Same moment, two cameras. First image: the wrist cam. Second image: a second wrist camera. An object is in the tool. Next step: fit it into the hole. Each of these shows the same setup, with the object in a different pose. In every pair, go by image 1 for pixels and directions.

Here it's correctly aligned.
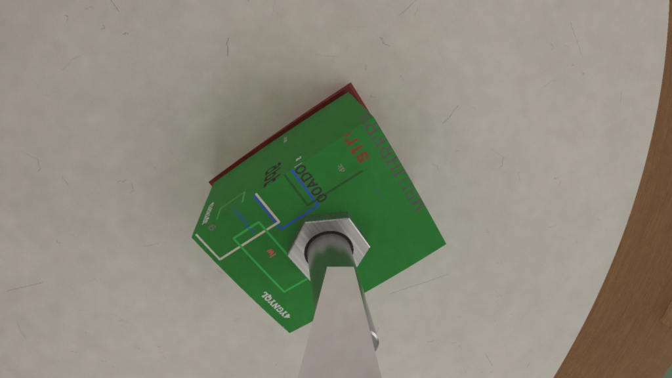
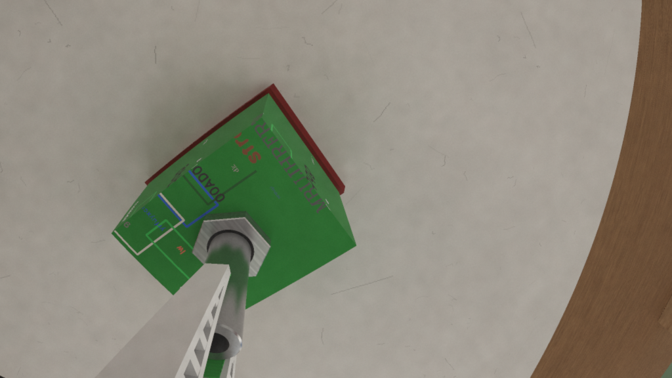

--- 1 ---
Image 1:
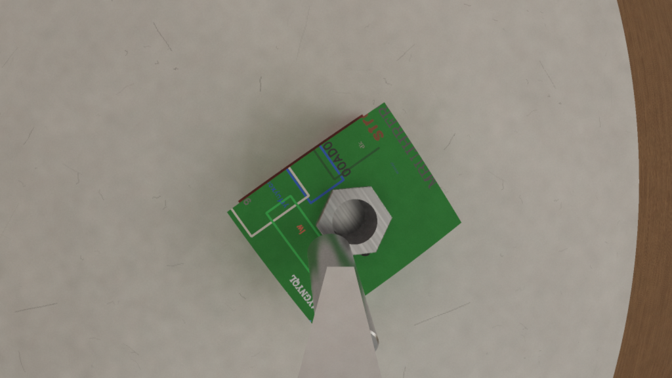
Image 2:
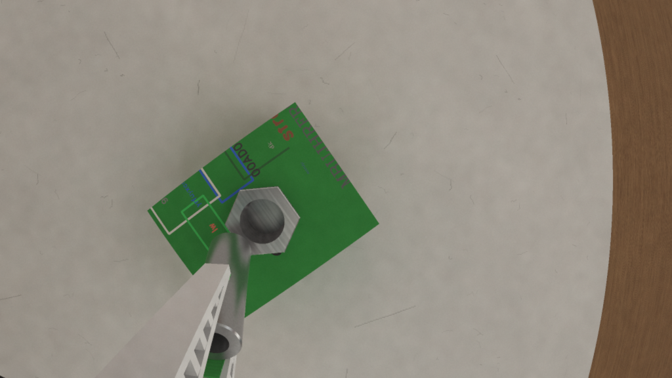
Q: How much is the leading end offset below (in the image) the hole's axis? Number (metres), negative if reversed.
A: 0.0105
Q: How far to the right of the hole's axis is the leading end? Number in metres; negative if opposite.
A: -0.0128
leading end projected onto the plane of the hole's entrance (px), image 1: (326, 246)

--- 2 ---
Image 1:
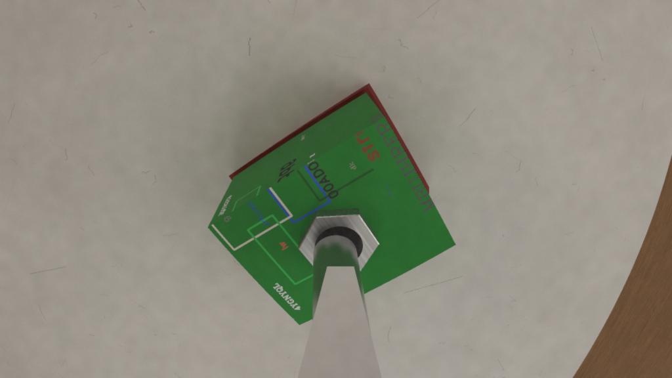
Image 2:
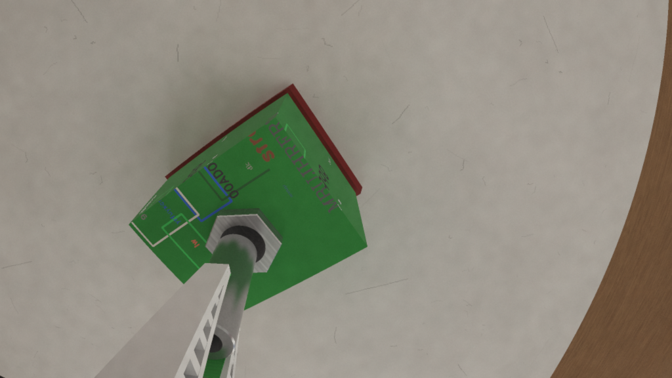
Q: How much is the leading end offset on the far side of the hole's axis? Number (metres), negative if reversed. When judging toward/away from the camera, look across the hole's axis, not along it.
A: 0.0000
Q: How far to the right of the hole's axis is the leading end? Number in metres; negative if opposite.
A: -0.0018
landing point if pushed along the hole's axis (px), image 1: (334, 247)

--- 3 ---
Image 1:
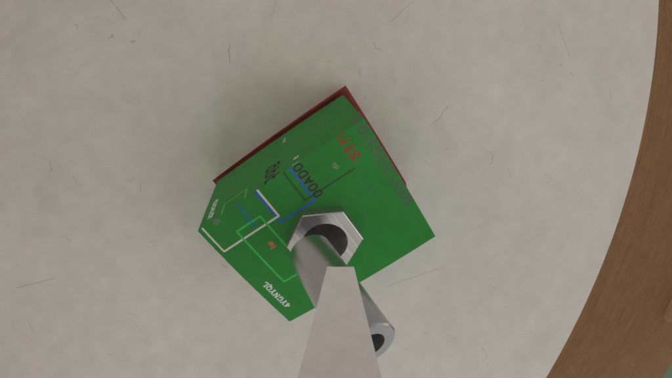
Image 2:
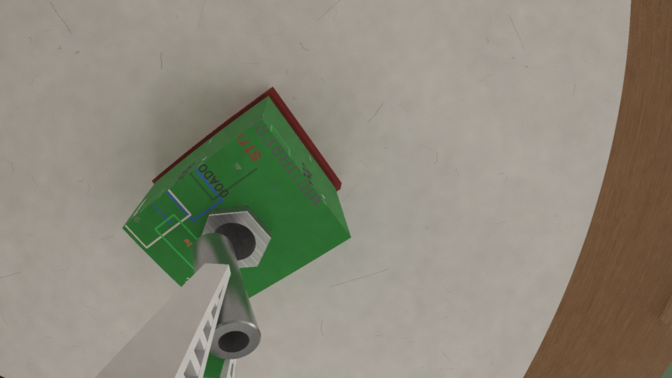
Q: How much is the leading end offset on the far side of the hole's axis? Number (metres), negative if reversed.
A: -0.0053
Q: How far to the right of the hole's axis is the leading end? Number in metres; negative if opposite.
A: -0.0065
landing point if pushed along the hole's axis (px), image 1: (308, 236)

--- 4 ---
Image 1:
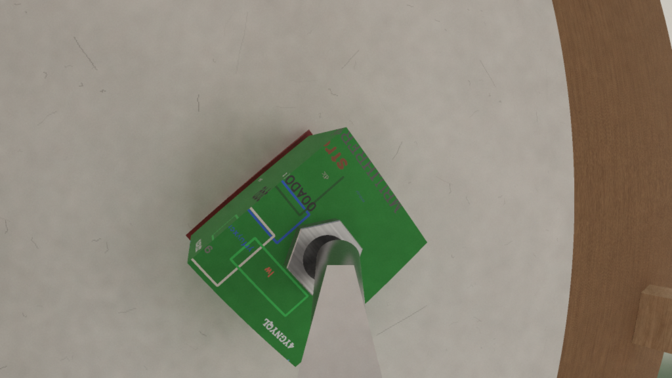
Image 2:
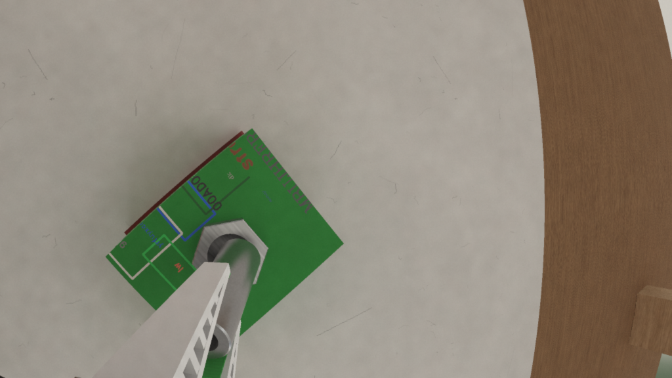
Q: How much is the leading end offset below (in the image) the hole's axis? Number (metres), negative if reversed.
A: -0.0006
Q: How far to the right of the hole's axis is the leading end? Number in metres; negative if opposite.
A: 0.0038
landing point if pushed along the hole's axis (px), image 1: (334, 256)
